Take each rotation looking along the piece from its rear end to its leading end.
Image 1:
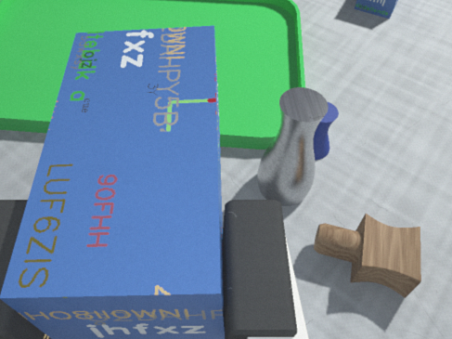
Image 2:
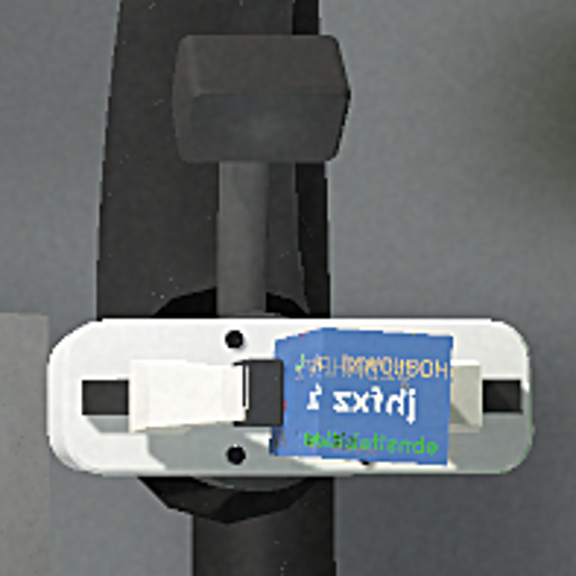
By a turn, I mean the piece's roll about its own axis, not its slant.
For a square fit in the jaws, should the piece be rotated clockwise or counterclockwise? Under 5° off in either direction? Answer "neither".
neither

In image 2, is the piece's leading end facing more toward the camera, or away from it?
toward
